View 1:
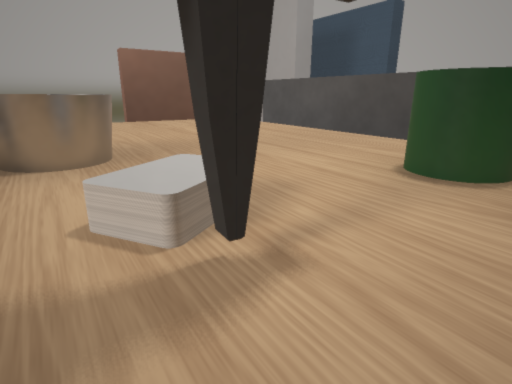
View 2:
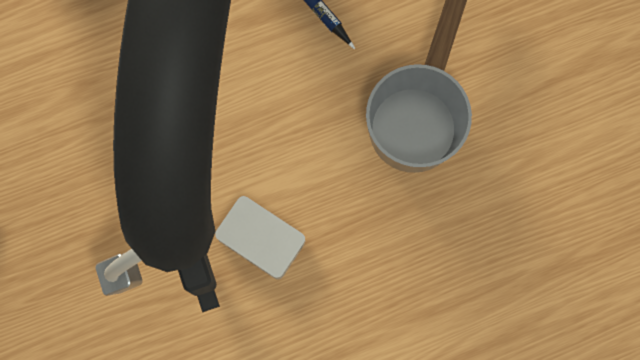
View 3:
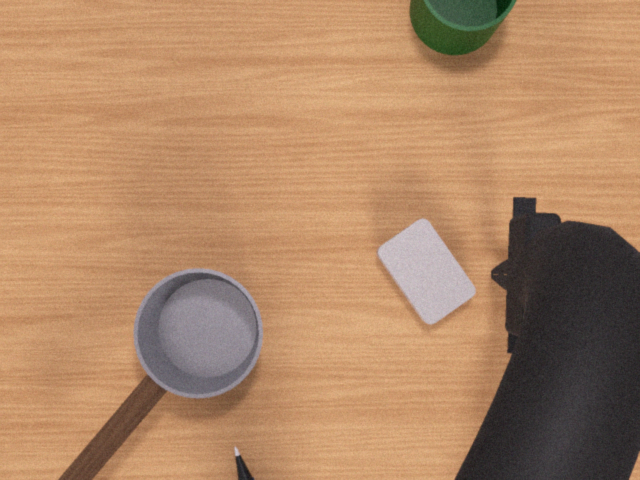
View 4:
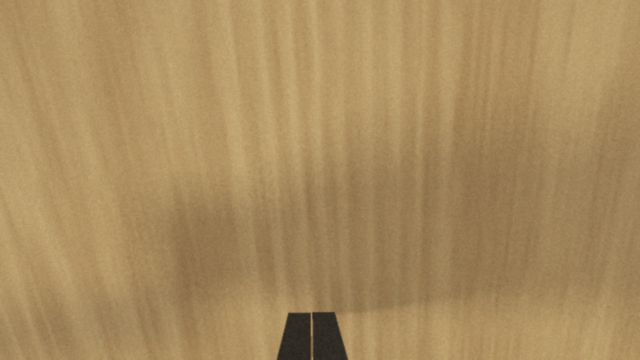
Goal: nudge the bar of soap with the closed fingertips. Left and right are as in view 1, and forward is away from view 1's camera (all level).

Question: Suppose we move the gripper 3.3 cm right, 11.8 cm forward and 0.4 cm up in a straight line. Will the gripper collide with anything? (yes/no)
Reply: no
